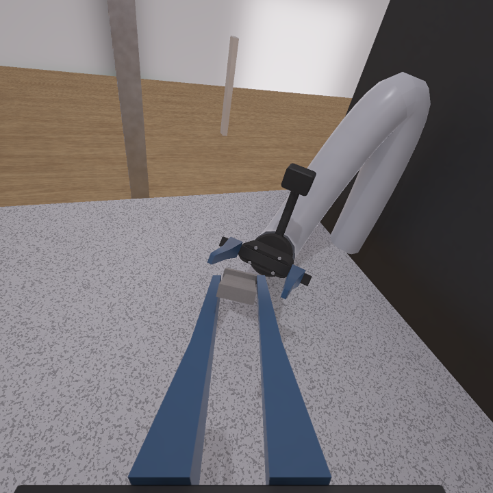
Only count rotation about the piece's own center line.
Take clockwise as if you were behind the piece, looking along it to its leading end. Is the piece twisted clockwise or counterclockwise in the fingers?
clockwise

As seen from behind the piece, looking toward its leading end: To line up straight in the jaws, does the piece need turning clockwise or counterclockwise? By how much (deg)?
counterclockwise, 13°
